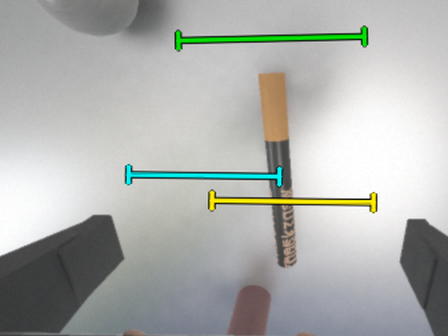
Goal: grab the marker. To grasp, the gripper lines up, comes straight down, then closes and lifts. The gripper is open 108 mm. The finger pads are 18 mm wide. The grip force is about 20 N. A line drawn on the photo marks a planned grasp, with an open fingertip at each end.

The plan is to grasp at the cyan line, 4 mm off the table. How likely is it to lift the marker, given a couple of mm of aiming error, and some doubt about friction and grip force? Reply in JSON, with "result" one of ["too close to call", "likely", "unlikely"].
{"result": "unlikely"}
